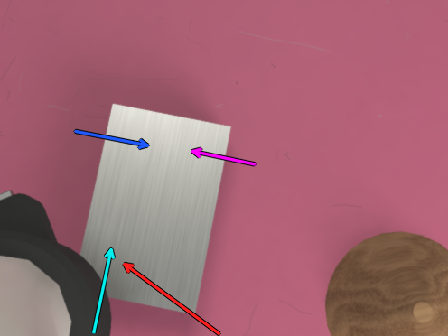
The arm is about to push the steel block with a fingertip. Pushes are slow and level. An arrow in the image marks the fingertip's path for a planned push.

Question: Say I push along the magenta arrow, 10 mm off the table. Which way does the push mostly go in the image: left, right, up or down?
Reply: left

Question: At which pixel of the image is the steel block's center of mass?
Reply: (154, 209)

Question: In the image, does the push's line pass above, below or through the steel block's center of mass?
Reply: Above it

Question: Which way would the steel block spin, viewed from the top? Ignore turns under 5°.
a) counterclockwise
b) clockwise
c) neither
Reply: a
